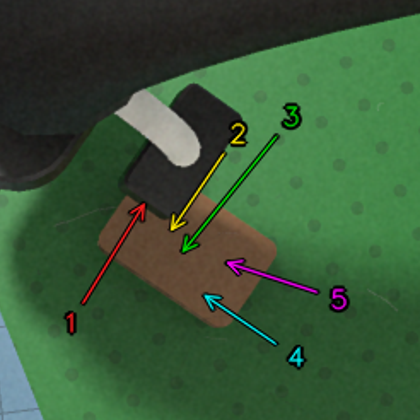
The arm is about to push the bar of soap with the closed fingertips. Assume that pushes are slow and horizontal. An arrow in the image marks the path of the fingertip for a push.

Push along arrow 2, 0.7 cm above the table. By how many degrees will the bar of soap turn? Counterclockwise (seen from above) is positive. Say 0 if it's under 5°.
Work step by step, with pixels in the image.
The push goes from (223, 153) to (171, 229).
In the image, it goes mostly down.
The center of mass is at (185, 247).
The push's line passes left of the center of mass.
Pushing down, left of the center of mass, turns it counterclockwise.
Answer: 20
